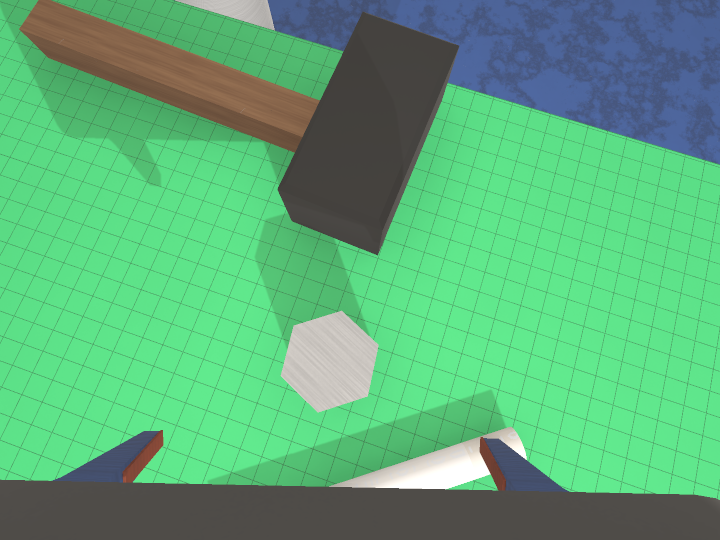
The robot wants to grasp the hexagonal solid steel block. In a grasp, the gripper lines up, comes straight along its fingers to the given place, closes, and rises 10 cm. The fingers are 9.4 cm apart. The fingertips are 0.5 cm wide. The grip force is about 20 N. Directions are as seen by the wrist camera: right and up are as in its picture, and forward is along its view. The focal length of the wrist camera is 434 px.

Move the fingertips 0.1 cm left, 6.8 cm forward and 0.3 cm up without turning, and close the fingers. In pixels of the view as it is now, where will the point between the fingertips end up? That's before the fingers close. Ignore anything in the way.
(332, 375)

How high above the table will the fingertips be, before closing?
1.7 cm

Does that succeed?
Yes

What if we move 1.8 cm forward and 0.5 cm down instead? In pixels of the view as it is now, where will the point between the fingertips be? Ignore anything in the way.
(326, 435)

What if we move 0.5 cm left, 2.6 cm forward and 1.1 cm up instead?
(313, 381)

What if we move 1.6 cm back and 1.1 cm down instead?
(316, 508)
